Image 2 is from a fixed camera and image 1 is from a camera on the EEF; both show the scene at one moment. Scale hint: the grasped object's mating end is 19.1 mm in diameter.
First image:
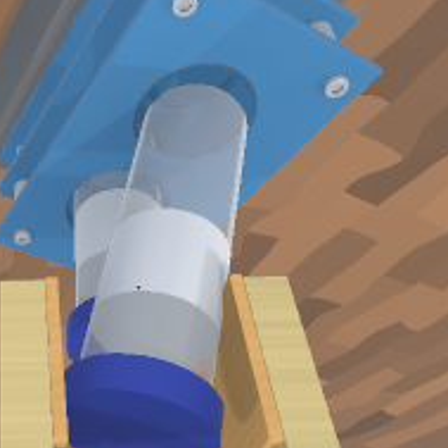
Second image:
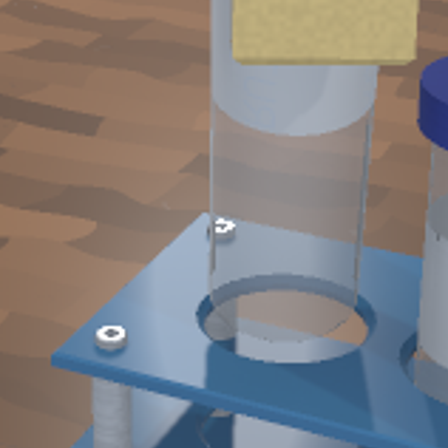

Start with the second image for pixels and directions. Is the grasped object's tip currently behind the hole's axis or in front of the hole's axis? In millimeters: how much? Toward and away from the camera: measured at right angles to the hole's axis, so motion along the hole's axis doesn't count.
0.4 mm in front

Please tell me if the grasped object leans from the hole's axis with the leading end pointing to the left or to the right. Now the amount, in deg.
0.6° left

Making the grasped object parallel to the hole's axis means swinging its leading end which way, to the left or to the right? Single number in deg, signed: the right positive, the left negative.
0.6

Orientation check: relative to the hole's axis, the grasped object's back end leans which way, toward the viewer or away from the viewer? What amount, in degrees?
13.5° toward

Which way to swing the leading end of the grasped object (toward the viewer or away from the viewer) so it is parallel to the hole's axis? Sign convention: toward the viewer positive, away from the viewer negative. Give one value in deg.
13.5
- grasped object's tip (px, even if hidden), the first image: [194, 126]
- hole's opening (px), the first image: [194, 118]
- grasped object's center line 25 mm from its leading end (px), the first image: [175, 220]
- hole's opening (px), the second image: [286, 316]
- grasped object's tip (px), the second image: [282, 295]
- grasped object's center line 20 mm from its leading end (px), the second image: [288, 172]
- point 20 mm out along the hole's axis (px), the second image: [291, 175]
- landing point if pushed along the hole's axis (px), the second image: [282, 317]
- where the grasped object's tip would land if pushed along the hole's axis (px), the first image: [192, 115]

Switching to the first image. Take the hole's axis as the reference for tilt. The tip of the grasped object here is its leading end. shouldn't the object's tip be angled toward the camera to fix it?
yes

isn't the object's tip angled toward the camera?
no
